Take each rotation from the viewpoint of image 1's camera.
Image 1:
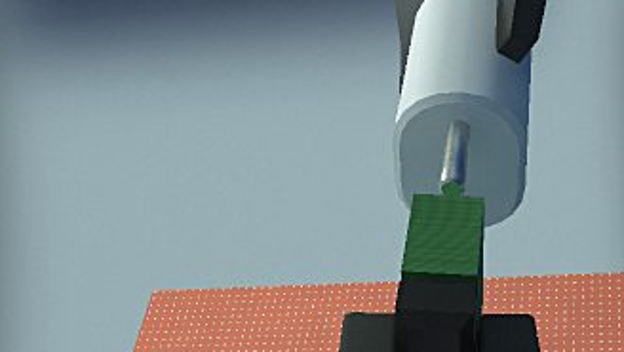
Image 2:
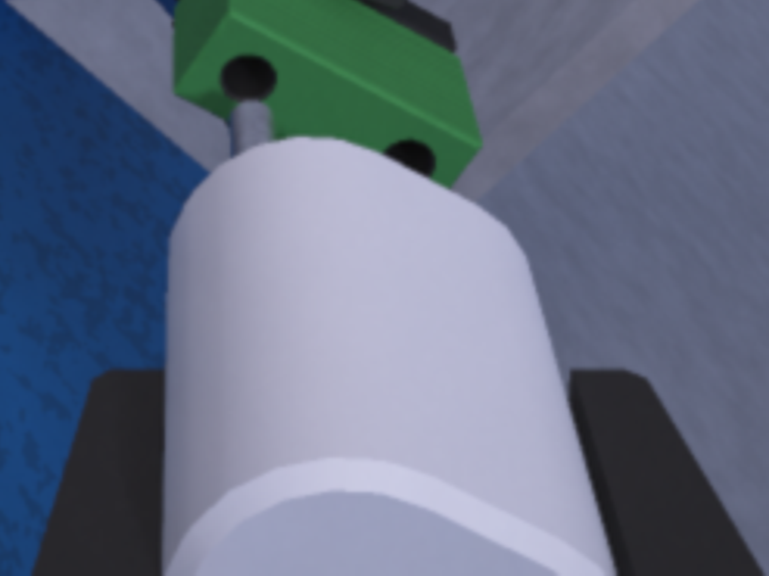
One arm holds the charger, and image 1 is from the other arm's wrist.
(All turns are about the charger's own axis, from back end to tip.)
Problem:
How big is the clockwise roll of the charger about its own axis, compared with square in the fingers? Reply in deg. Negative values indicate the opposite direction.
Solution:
-31
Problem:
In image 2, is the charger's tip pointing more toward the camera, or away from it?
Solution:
away
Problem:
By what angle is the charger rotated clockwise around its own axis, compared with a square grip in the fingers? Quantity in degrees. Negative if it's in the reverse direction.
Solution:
-31
